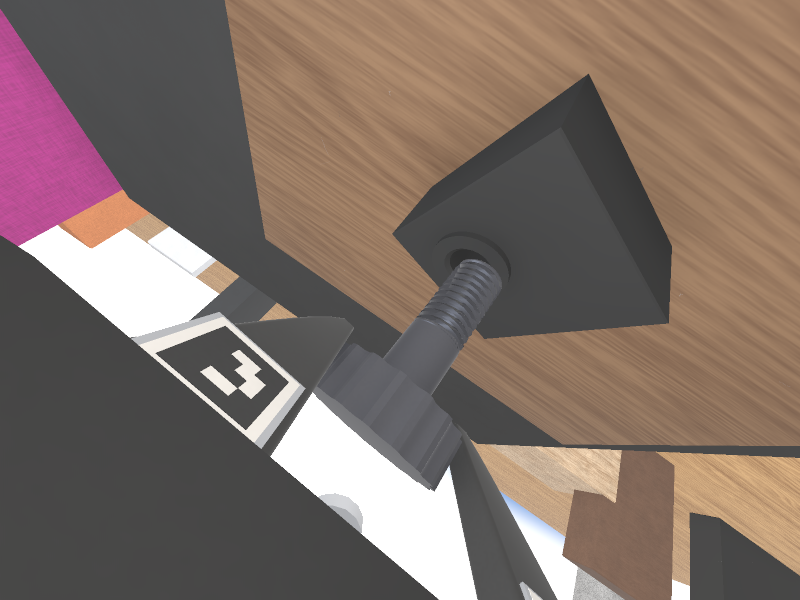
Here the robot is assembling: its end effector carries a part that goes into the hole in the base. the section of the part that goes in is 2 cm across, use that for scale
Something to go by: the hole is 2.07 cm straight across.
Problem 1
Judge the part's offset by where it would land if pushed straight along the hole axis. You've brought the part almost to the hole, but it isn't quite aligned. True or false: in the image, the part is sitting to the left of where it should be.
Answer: False
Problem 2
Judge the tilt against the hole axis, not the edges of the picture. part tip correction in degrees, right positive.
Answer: -6
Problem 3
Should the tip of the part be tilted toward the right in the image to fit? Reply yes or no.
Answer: no
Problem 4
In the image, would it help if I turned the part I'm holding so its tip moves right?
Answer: No
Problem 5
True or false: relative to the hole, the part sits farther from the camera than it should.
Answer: False
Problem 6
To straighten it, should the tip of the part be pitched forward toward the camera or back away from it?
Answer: The tip should be pitched back away from the camera.
